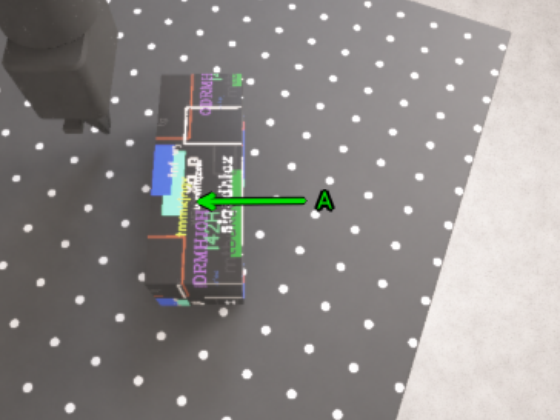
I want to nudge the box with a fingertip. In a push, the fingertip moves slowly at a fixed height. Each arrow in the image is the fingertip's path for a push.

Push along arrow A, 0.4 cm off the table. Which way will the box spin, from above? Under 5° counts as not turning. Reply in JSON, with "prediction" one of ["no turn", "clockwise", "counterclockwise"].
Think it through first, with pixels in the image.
The push goes from (303, 200) to (200, 201).
In the image, it goes mostly left.
The center of mass is at (202, 187). Projected to the push's height, it's at (205, 201).
The push's line passes through the center of mass.
Pushing left, through the center of mass, slides it with almost no turn.
Answer: {"prediction": "no turn"}
